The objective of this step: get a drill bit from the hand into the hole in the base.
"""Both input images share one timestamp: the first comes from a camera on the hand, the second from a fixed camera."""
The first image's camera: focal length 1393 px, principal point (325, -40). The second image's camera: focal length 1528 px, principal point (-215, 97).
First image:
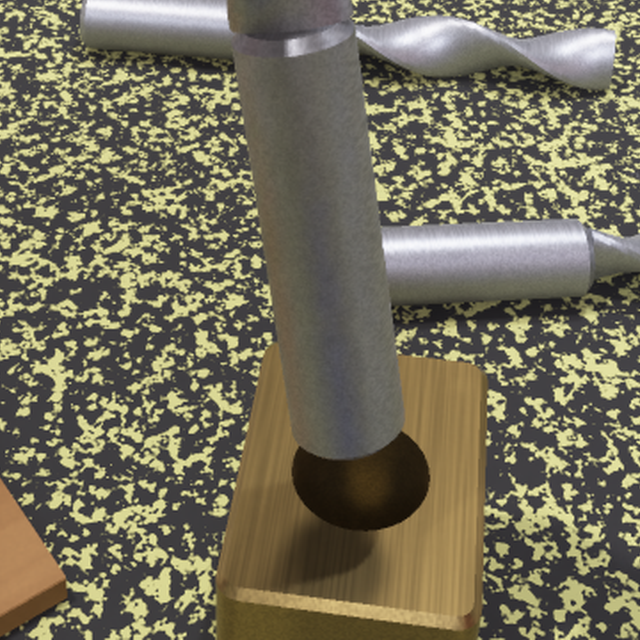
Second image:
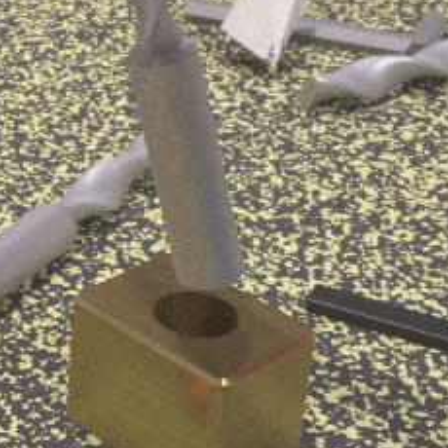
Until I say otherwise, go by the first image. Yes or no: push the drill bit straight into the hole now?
No. Tilt the drill bit's top 10° right and 12° toward the camera, pivoting on its leading end. Shift the drill bit 1.7 mm right and 3.9 mm away from the camera. Then guide it straight in.
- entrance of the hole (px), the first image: (360, 472)
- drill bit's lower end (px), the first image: (349, 431)
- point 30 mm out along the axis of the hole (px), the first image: (375, 283)
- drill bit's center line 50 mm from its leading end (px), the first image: (290, 18)
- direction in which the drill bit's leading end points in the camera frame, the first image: [0.13, 0.95, 0.29]
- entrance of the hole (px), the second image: (195, 314)
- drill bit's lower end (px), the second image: (212, 277)
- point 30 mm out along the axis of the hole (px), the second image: (210, 180)
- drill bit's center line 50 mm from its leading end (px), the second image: (159, 43)
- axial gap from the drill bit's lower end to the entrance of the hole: 11.1 mm
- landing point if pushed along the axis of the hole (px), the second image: (206, 325)
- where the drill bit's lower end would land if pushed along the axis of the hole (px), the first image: (344, 497)
